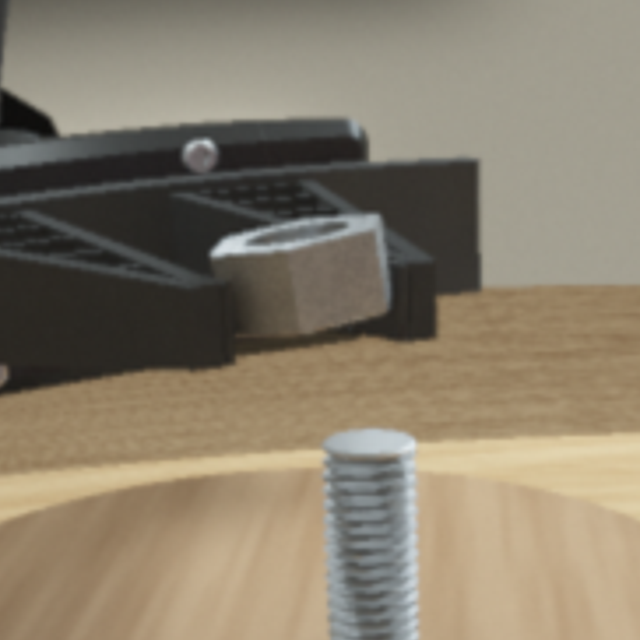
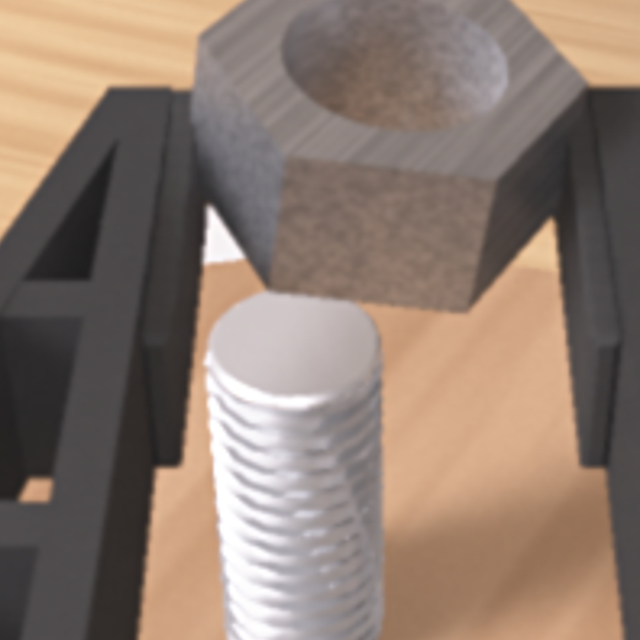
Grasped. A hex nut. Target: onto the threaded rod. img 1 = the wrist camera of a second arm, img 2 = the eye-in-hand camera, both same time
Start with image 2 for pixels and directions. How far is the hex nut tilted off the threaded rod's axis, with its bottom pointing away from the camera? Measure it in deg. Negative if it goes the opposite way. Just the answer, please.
3
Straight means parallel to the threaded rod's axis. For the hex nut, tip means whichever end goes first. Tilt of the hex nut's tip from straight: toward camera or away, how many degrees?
Away, 3°
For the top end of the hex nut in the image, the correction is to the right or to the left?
left
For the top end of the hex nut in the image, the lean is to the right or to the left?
right
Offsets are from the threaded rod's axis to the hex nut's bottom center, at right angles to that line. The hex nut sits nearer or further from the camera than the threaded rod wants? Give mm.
Nearer, 4.0 mm.
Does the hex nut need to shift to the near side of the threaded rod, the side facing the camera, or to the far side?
far
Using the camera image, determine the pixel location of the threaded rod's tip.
(294, 341)
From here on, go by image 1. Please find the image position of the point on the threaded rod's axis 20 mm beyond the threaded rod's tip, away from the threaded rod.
(365, 248)
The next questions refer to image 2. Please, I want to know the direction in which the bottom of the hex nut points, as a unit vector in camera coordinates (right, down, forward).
[-0.13, 0.77, 0.62]
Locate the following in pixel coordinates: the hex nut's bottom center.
(371, 195)
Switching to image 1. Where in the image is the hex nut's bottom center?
(310, 314)
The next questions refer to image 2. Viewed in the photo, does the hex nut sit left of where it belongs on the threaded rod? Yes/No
No
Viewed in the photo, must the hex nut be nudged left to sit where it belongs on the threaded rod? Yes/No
Yes
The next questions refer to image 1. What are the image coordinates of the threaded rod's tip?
(368, 441)
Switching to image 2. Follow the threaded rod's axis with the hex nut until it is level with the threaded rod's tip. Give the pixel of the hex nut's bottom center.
(372, 389)
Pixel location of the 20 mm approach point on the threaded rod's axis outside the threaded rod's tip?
(283, 37)
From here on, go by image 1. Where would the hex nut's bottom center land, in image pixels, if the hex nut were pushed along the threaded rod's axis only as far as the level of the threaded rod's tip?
(314, 438)
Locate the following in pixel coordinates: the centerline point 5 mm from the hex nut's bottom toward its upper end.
(302, 267)
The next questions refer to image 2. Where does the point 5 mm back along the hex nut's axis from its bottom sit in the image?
(384, 117)
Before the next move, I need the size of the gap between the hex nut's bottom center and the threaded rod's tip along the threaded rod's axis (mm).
13.2 mm
